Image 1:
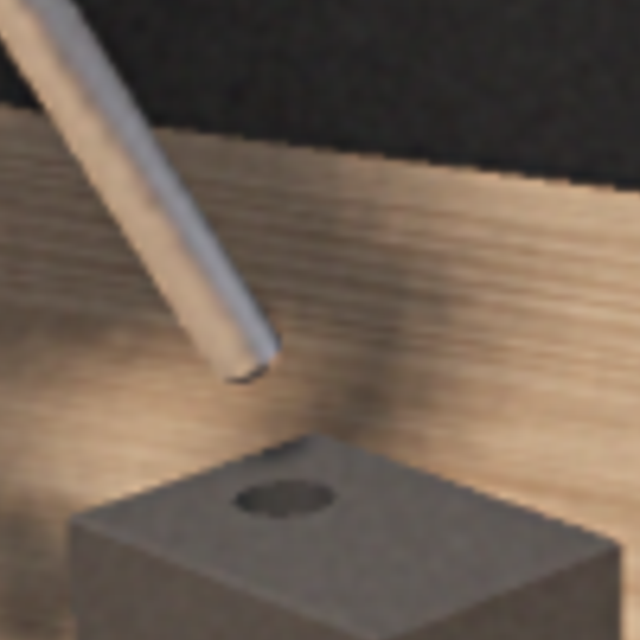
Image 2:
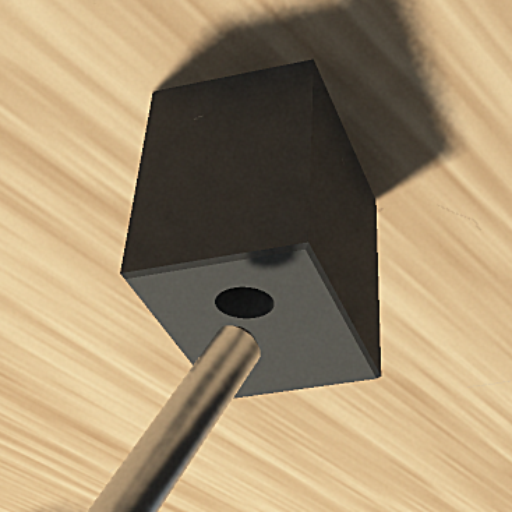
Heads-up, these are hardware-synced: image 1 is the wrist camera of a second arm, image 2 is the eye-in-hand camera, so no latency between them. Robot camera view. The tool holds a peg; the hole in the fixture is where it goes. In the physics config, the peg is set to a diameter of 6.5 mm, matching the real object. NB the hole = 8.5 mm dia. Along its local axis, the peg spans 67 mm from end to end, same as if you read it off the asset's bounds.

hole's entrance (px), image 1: (285, 498)
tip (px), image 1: (256, 370)
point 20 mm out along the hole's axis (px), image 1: (275, 278)
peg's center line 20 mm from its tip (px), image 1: (136, 177)
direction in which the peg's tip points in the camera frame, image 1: [0.43, 0.83, 0.36]
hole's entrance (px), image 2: (244, 303)
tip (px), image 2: (242, 338)
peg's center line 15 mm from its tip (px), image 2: (181, 426)
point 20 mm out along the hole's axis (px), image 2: (233, 440)
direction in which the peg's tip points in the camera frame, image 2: [0.42, -0.46, 0.78]
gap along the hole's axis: 9.4 mm
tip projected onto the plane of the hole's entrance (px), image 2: (247, 276)
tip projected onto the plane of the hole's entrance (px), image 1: (261, 471)

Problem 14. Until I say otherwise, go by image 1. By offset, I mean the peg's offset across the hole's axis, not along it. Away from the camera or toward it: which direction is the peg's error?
Away from the camera.

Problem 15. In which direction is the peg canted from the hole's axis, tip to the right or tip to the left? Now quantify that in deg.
28° right

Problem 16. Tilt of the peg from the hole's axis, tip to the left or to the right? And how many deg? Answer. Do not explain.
28° right
